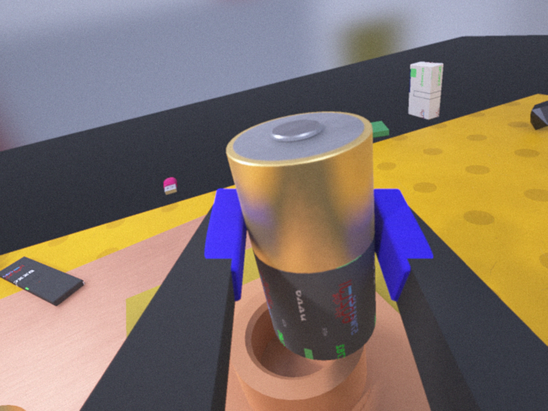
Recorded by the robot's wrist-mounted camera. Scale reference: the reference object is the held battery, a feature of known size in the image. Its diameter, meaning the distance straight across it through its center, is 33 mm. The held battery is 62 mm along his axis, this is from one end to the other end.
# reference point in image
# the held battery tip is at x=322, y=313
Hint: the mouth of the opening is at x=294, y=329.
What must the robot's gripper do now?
Move the held battery 10.6 mm left and 8.5 mm away from the camera. Then push it straight in.
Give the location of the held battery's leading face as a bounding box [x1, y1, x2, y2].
[272, 277, 376, 360]
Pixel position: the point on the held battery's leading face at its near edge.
x=334, y=360
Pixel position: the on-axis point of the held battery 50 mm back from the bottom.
x=302, y=176
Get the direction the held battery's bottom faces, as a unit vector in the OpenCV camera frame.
[0.18, 0.85, 0.50]
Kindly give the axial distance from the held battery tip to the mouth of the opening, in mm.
16.1 mm
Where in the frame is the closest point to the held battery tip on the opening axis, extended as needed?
x=288, y=299
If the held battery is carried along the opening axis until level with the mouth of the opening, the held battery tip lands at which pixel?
x=327, y=344
